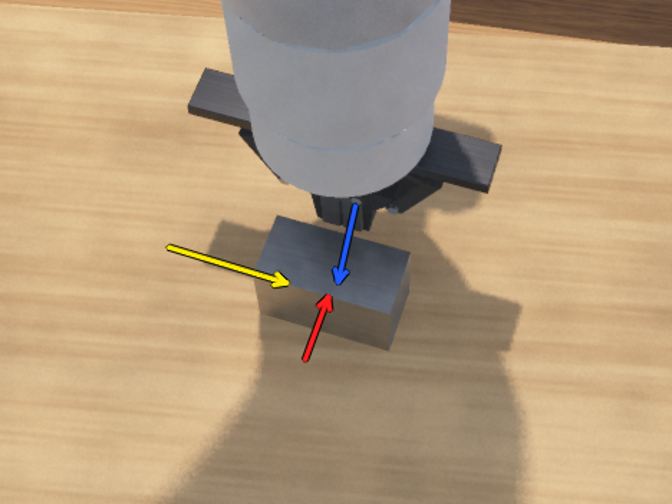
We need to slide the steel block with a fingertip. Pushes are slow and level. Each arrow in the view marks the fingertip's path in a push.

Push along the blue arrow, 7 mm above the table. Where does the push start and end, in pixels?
From [355, 205] to [338, 281]

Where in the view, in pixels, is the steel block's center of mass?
[333, 283]

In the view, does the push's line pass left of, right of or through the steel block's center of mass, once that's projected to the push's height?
Through it

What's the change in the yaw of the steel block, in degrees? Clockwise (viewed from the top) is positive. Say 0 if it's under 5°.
0
